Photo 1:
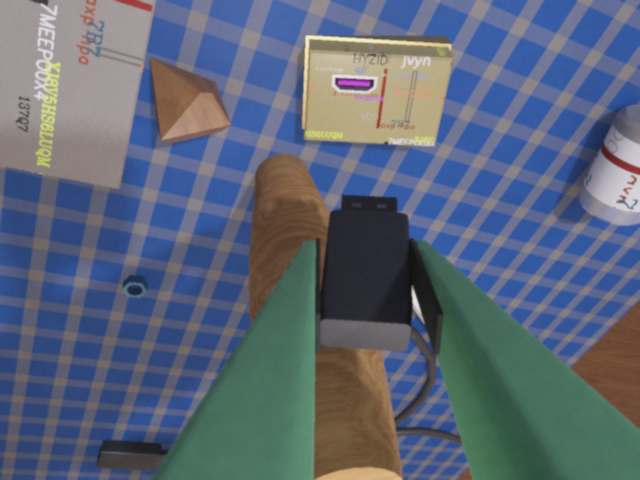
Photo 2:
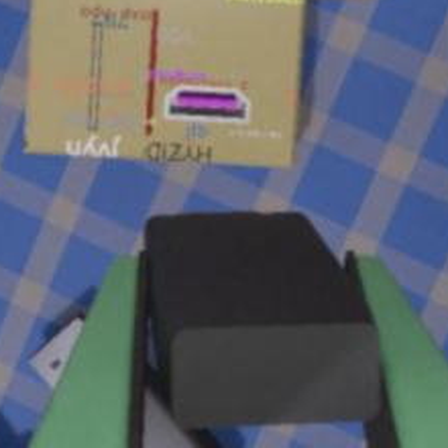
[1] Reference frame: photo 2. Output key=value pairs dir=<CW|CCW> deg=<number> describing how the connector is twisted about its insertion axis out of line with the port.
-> dir=CCW deg=3

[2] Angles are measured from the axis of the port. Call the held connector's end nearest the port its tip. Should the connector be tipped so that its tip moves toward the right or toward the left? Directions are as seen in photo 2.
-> Its tip should move toward the right.

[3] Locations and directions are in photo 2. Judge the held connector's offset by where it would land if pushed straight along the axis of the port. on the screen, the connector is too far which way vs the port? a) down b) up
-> a
